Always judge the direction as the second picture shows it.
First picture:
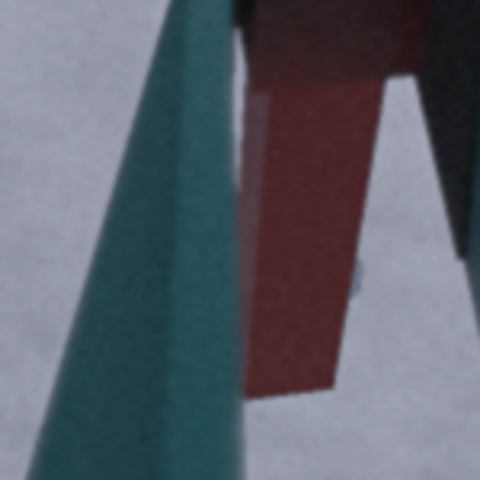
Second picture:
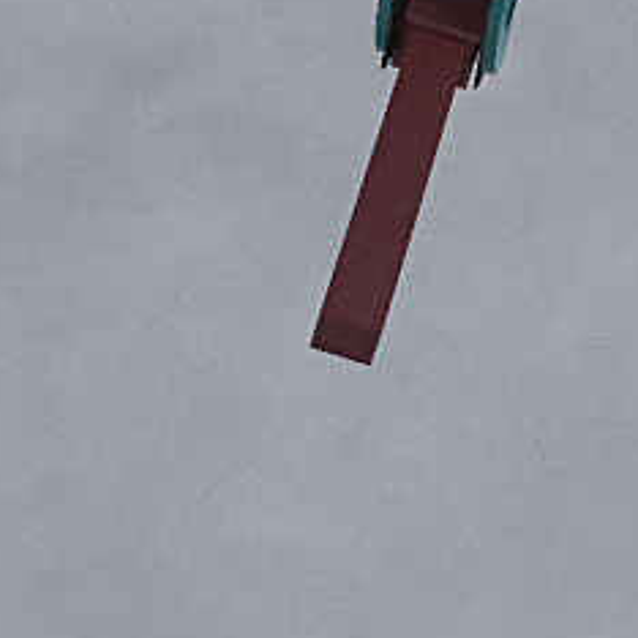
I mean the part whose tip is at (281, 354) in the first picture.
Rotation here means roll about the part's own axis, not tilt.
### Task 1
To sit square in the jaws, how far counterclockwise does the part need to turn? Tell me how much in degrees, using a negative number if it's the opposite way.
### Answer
9
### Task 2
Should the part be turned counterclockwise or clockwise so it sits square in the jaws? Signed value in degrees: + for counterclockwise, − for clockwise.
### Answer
9
